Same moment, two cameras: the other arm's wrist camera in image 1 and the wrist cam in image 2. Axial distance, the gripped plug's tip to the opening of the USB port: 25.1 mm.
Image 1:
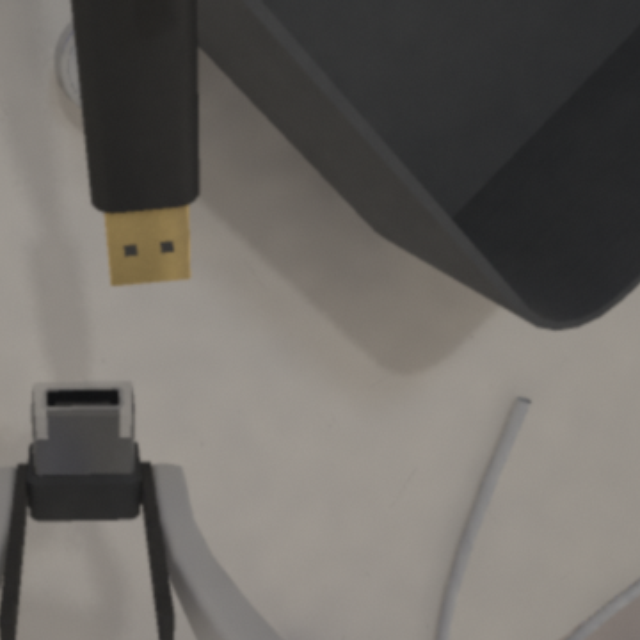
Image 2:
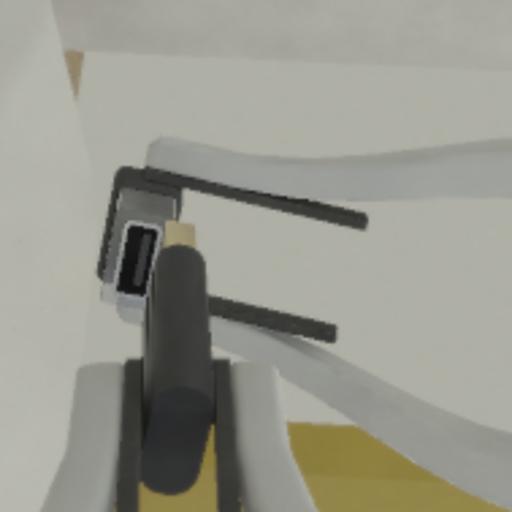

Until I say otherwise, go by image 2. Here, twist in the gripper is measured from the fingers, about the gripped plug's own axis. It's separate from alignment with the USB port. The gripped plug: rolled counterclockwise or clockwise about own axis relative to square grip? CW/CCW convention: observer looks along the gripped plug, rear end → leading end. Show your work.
Across its leading end, its midline runs from (159, 254) to (187, 259)
Square in the fingers, that would run from (159, 257) to (188, 257)
So it's rolled about 12° clockwise
Answer: Clockwise
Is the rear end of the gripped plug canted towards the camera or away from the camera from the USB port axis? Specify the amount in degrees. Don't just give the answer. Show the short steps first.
Leading end at (173, 257)
50 mm back along its center line: (175, 433)
If it were straight, that would be at (171, 398)
The difference has a component of 35.8 px away from the camera
At about 7.79 px/mm, that's 35.8 / 7.79 = 4.6 mm
Its rear end leans asin(4.6 / 50) = 5° that way, so its leading end points towards the camera
Answer: 5 degrees away
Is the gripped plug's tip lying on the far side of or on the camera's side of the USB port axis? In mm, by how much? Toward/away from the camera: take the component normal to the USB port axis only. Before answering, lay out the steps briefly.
Image 2: leading end at (173, 257), USB port at (137, 260)
Image 1: leading end at (149, 276), USB port at (82, 398)
Let g be the gap along the axis, d the offset away from image 2's camera, and s the offset to the right in image 2
s ≈ 5.9 mm
In image 2 it looks -1.1 mm out along the axis: 0.33 g + 0.94 d - 0.04 s = -1.1
In image 1 it looks 18.1 mm out along the axis: 0.82 g - 0.08 d - 0.56 s = 18.1
Solving: g = 25.2 mm, d = -9.7 mm
Answer: 9.7 mm to the camera's side
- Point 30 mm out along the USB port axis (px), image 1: (80, 235)
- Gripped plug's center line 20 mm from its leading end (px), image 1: (142, 144)
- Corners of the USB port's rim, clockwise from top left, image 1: (46, 390), (118, 389), (120, 406), (45, 407)
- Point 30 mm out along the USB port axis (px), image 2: (130, 325)
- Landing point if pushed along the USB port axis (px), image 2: (174, 209)
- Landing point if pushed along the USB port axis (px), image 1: (144, 412)
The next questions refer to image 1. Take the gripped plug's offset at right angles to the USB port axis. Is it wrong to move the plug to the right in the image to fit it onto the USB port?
Yes
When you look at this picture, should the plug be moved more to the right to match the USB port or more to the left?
left
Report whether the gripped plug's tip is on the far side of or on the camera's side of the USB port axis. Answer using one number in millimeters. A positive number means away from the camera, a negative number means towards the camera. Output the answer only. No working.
-4.1
